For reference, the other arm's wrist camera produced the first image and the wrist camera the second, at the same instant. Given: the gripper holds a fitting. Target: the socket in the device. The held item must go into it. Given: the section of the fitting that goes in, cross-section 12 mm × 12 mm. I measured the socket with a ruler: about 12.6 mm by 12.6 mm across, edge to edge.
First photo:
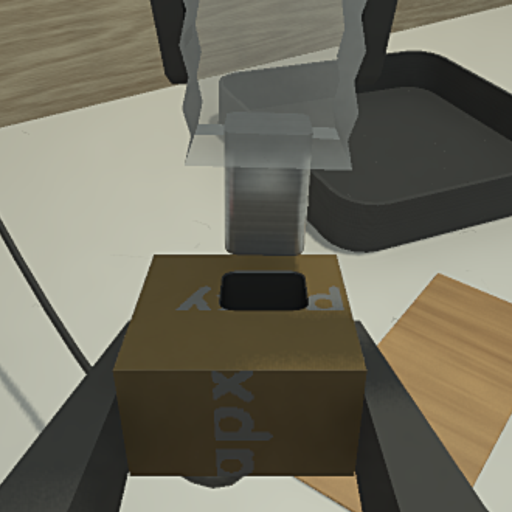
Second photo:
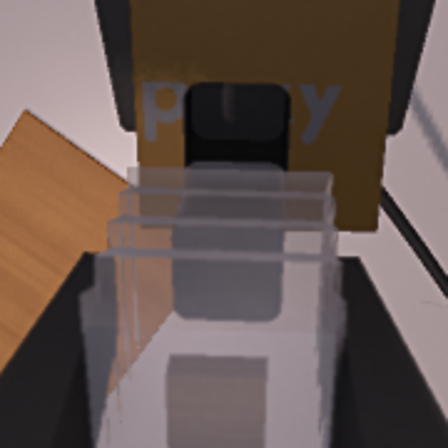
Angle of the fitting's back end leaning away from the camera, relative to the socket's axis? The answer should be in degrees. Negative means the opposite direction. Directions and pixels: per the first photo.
-1

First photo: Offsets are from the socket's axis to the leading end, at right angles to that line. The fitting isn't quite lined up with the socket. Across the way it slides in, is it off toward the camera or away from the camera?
away

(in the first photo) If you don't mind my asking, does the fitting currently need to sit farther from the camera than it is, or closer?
closer
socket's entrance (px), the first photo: (263, 289)
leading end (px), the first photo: (264, 240)
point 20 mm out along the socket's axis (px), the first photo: (264, 154)
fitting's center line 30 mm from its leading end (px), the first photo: (271, 21)
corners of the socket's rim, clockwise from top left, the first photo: (223, 271), (303, 271), (308, 309), (219, 309)
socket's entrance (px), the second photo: (236, 135)
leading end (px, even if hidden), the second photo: (234, 206)
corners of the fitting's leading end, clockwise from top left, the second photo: (187, 161), (282, 164), (279, 249), (189, 246)
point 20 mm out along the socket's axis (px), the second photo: (233, 204)
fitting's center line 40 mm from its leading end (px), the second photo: (214, 392)
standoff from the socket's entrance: 4.9 mm
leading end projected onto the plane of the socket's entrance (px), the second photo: (235, 190)
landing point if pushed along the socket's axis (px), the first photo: (264, 268)

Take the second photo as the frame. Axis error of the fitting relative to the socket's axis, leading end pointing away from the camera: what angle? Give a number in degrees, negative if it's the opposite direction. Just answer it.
1

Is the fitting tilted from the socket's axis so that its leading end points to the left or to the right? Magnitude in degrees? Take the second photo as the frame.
right, 2 degrees
